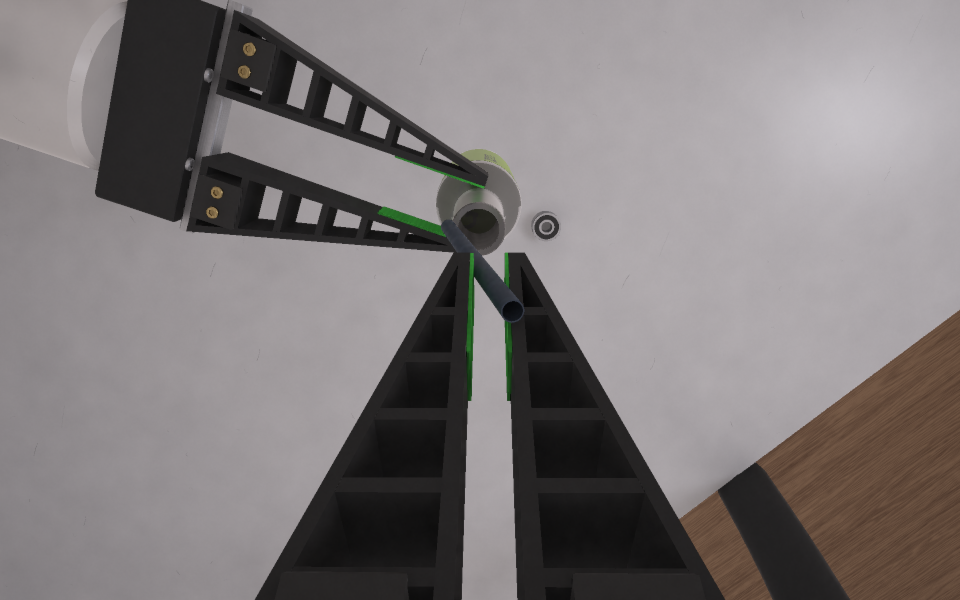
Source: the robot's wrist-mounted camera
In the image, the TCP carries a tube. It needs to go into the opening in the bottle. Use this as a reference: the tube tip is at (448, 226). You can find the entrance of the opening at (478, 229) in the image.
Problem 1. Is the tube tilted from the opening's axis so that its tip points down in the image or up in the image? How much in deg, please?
0°

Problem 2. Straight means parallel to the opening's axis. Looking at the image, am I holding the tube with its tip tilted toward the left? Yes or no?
Yes

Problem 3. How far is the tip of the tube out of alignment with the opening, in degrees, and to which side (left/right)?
11 degrees, left

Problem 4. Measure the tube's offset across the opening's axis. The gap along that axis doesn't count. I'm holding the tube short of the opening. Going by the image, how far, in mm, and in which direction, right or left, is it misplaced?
10 mm, left

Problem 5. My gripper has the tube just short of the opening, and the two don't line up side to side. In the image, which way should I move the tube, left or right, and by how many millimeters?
Right, 10 mm

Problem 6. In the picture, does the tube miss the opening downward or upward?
It misses upward in the picture.

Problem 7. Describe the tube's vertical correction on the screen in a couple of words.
Move it down
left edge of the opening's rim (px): (457, 229)
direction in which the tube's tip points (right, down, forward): [-0.19, -0.29, 0.94]

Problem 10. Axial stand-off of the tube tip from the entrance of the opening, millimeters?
Can't tell exactly from nearly end-on: probably 0 to 18 mm. A side view would help.
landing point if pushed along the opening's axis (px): (449, 223)
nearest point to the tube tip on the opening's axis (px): (478, 233)
